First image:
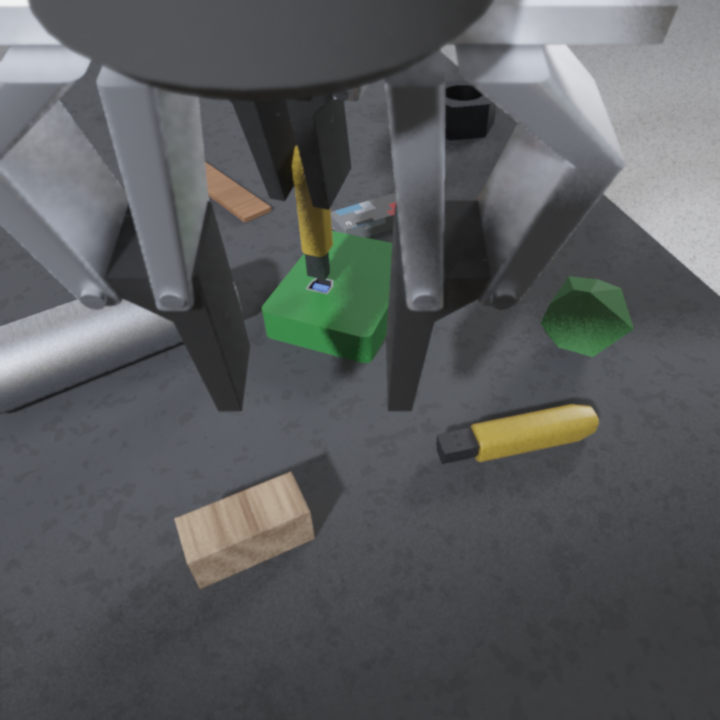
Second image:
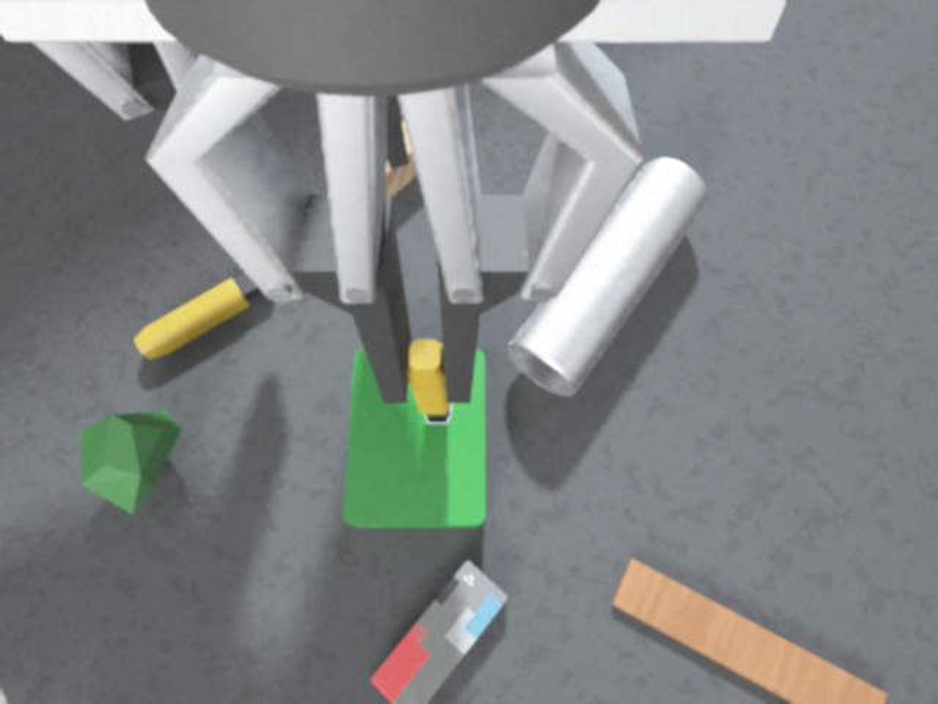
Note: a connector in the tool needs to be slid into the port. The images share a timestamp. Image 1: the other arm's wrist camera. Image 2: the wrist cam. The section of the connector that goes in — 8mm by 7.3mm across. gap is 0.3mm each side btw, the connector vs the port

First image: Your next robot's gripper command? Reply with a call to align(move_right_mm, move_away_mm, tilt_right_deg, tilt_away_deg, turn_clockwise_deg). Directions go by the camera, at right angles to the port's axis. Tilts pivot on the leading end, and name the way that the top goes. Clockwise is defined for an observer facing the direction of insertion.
align(0.0, 0.0, 0, 0, 0)
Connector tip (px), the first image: x=320, y=273
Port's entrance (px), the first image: x=321, y=285
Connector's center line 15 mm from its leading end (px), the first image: x=317, y=241
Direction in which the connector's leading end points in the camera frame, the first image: [0.03, 0.70, 0.71]
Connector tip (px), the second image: x=436, y=407
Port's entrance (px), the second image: x=437, y=411
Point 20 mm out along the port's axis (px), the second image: x=434, y=396
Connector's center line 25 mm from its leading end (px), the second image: x=432, y=386
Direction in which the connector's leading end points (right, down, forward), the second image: [0.00, 0.34, 0.94]
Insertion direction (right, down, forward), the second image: [0.00, 0.34, 0.94]
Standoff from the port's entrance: 6.0 mm
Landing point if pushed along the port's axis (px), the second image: x=437, y=411
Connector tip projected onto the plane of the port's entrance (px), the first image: x=321, y=285
